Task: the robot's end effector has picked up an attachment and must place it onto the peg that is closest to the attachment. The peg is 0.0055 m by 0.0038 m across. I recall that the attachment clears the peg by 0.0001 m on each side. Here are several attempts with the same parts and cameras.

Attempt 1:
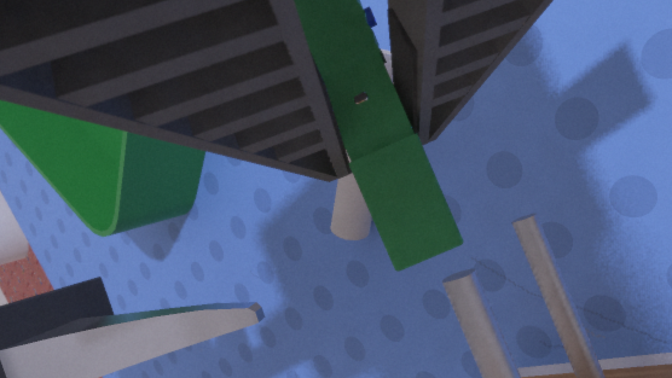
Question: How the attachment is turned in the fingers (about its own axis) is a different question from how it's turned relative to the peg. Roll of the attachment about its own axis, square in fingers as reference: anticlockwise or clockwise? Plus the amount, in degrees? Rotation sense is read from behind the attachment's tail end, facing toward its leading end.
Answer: 12° clockwise

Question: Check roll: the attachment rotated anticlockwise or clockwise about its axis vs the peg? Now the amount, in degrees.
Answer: 31° anticlockwise

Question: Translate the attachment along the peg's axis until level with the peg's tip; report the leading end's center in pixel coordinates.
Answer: (444, 287)

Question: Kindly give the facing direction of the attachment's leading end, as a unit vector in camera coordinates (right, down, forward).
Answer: [0.40, 0.92, 0.03]

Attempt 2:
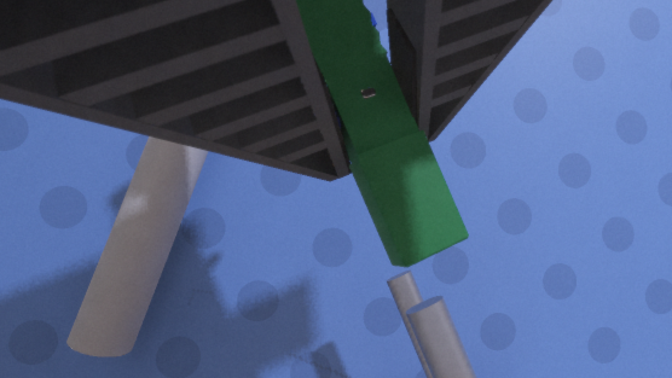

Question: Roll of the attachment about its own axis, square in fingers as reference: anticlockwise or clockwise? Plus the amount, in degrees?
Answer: 8° anticlockwise

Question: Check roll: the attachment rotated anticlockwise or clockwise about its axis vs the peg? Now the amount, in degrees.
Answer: 8° anticlockwise

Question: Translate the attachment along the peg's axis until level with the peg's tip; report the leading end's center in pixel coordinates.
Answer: (447, 293)

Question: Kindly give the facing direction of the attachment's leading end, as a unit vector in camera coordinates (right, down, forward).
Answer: [0.40, 0.92, 0.00]

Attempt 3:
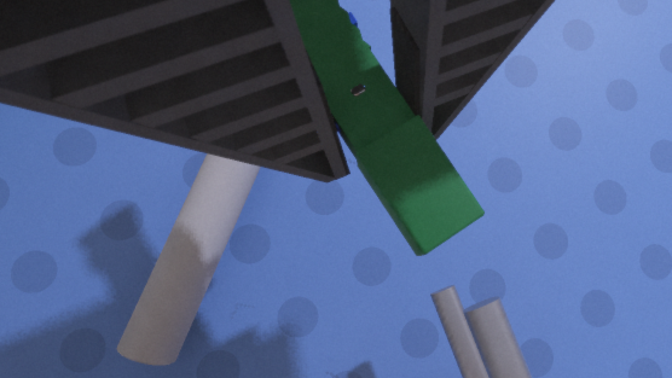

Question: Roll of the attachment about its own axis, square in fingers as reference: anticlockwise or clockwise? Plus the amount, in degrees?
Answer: 0°

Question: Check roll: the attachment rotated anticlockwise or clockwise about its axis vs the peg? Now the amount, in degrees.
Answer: 0°

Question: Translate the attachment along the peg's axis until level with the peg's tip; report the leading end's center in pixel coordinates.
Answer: (479, 309)

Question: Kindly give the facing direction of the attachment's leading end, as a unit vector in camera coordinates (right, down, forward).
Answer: [0.55, 0.83, -0.07]

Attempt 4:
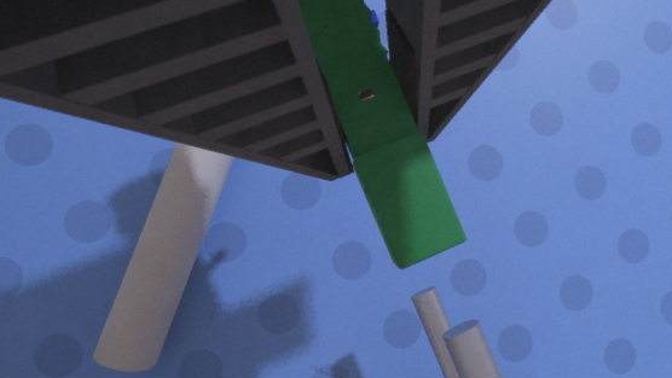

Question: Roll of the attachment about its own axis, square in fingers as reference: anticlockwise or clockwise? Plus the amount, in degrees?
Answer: 0°

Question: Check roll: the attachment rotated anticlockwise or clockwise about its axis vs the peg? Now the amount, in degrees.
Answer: 0°

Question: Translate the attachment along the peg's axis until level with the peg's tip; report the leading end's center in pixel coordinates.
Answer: (460, 328)

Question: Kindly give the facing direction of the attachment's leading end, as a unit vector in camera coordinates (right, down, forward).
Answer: [0.38, 0.92, 0.02]

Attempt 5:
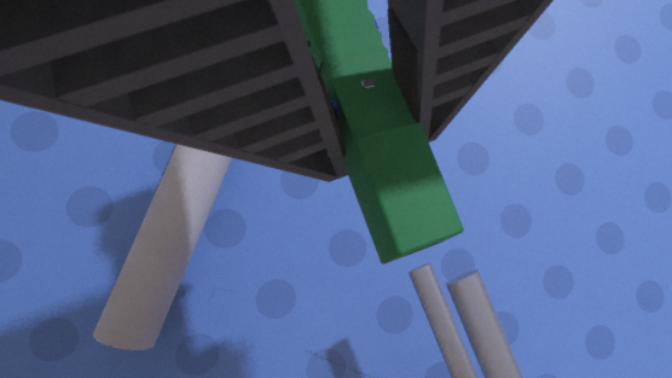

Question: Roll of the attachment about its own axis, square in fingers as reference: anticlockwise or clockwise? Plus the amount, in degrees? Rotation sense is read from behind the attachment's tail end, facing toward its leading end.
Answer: 16° anticlockwise

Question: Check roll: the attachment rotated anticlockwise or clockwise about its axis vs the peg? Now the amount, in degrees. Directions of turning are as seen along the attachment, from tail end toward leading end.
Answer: 12° anticlockwise

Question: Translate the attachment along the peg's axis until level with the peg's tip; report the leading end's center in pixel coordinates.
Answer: (443, 299)

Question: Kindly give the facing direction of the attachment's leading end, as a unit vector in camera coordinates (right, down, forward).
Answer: [0.36, 0.92, -0.15]

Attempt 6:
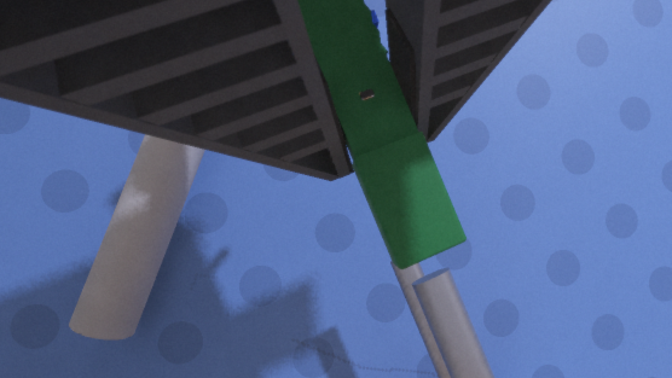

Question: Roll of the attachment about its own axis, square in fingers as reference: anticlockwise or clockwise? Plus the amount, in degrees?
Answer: 1° anticlockwise

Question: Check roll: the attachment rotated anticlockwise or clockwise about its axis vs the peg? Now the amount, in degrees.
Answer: 1° anticlockwise

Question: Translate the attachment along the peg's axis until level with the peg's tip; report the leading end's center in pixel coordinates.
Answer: (436, 271)

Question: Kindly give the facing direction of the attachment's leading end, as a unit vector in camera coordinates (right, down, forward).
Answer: [0.38, 0.92, 0.02]

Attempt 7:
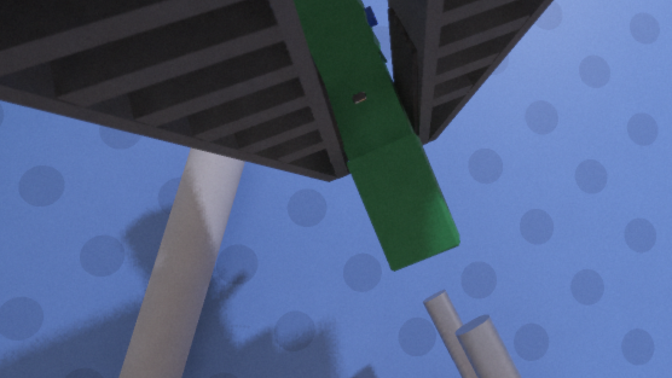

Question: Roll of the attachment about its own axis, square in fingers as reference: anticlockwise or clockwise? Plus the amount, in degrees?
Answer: 15° clockwise

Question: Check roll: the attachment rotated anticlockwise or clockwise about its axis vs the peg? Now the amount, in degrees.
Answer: 15° clockwise

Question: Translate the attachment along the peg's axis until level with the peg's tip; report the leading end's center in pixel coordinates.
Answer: (468, 330)

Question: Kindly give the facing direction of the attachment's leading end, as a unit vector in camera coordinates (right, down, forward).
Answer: [0.38, 0.92, 0.02]

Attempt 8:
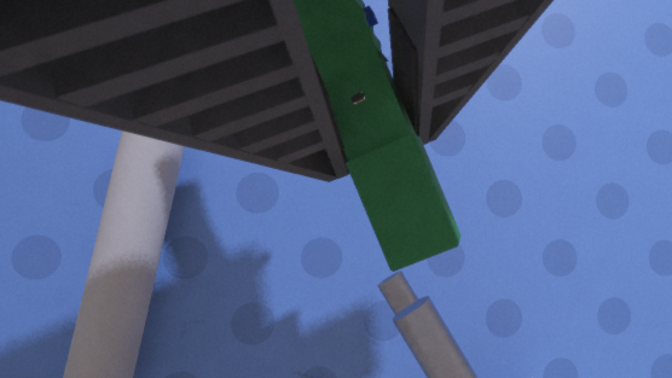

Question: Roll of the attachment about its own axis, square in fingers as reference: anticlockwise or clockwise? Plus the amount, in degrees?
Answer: 18° clockwise

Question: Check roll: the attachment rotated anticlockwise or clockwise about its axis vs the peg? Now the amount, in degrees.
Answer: 18° clockwise

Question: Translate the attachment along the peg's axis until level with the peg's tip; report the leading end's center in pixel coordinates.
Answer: (443, 279)

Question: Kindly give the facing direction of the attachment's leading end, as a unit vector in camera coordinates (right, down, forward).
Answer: [0.38, 0.92, 0.02]
